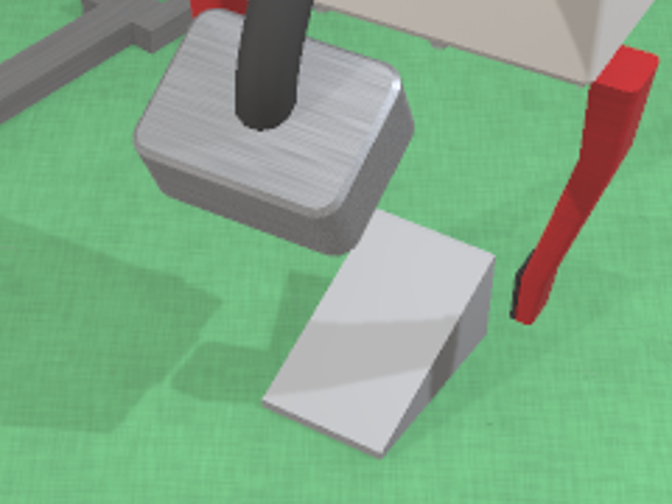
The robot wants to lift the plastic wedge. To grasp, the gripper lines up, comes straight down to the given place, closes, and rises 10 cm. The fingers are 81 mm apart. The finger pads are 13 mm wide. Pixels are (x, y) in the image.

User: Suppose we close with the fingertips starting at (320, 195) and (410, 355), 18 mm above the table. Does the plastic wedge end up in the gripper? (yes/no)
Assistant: no
